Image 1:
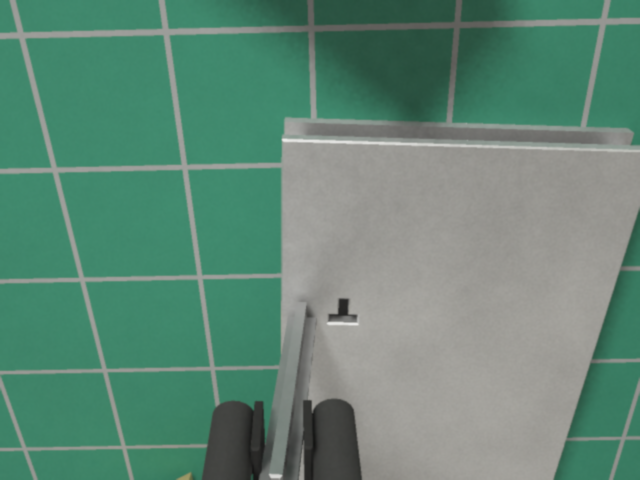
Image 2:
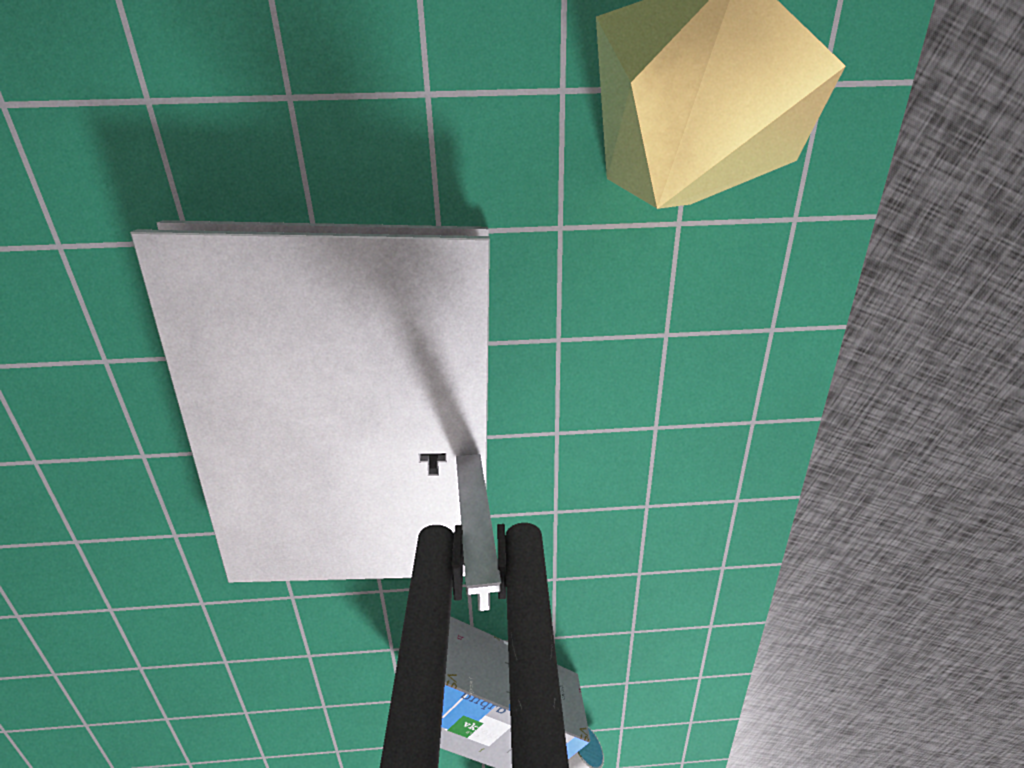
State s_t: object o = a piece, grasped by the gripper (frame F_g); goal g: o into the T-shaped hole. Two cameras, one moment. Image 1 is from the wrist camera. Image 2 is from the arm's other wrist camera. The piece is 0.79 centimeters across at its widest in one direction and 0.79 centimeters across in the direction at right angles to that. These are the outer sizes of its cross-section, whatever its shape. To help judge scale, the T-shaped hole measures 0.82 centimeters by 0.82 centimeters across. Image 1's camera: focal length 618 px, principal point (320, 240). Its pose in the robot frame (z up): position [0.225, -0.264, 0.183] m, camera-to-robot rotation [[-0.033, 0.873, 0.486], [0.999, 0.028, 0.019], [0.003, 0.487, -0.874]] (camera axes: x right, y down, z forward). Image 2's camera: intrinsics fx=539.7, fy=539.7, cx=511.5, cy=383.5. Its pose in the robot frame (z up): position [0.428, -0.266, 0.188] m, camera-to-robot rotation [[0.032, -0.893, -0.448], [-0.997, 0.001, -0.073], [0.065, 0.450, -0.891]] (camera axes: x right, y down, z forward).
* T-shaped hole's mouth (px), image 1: (343, 311)
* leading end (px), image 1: (302, 312)
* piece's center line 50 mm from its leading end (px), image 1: (280, 462)
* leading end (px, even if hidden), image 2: (468, 464)
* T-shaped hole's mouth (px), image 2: (432, 464)
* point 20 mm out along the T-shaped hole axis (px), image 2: (428, 505)
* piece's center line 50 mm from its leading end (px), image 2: (481, 578)
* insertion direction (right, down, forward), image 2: [-0.07, -0.45, 0.89]
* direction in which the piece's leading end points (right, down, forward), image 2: [-0.14, -0.40, 0.90]
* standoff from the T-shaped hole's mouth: 0.6 mm
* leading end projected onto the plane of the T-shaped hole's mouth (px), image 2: (468, 463)
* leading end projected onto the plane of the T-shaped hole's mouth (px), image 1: (302, 311)
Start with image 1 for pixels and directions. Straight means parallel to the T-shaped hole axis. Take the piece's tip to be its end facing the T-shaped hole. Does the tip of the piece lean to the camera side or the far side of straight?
It leans to the camera side, by 3°.
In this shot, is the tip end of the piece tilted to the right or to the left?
It's tilted to the right.
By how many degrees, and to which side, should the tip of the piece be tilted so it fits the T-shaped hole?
4° to the left
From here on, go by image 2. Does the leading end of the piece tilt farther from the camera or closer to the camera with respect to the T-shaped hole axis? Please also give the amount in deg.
farther, 3°
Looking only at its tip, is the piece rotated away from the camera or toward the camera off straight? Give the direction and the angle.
Away from the camera, 3°
